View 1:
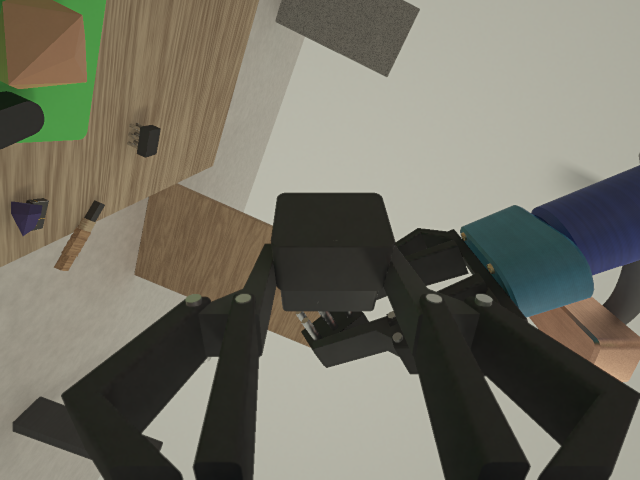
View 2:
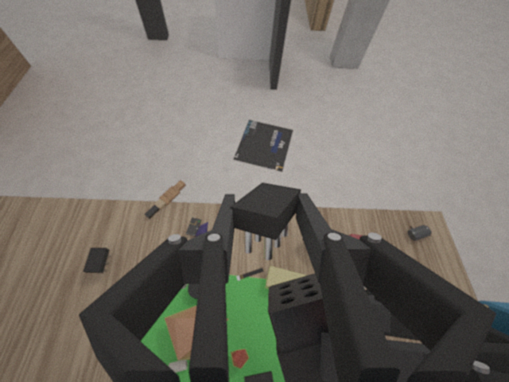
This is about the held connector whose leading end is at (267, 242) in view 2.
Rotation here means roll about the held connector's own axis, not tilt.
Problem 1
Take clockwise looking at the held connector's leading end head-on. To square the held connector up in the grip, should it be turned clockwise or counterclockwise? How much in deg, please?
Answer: clockwise, 28 degrees
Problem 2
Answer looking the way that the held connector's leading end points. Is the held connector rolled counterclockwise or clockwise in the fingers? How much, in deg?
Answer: clockwise, 28 degrees
